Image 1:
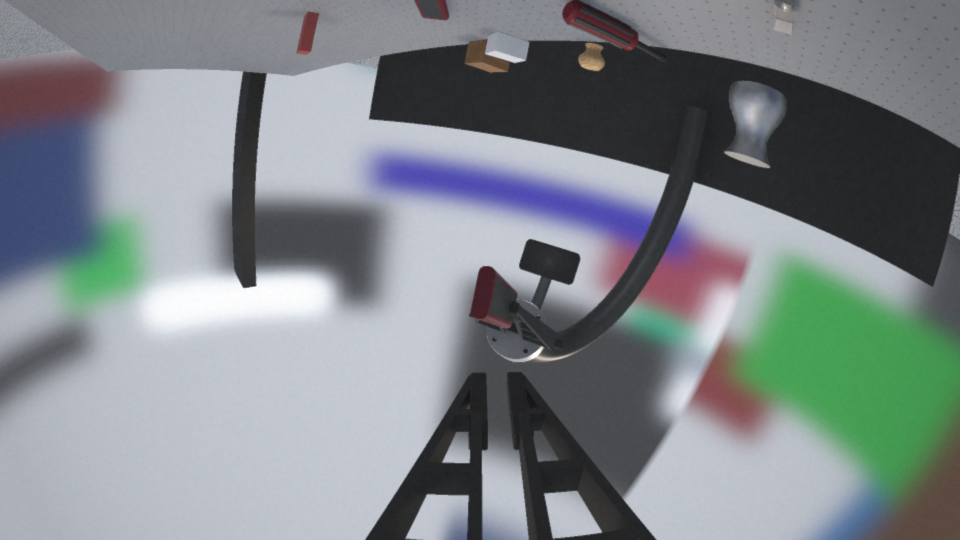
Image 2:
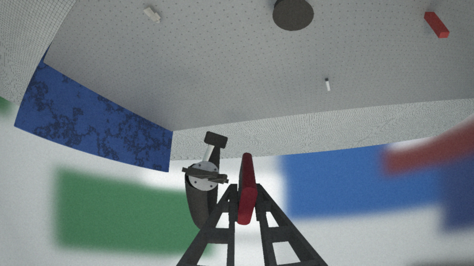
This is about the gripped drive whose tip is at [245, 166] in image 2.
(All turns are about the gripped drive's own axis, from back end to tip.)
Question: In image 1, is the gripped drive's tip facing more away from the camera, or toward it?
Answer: Toward
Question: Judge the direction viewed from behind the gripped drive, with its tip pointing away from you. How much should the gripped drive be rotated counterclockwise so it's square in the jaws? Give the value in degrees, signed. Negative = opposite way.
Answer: 9.3
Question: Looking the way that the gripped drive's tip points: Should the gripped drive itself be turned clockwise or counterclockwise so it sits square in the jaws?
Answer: Counterclockwise
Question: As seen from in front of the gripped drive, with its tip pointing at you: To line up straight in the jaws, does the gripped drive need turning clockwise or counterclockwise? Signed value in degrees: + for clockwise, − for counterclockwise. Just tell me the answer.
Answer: 9.3
